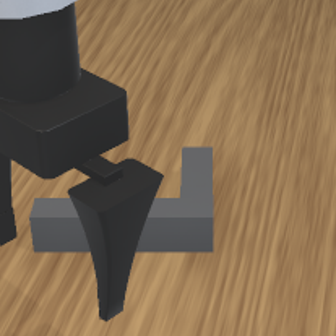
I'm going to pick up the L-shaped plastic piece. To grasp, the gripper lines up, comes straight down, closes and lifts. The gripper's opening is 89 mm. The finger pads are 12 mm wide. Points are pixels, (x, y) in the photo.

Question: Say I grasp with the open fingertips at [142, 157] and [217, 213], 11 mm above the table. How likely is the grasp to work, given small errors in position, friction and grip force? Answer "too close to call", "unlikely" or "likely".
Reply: too close to call
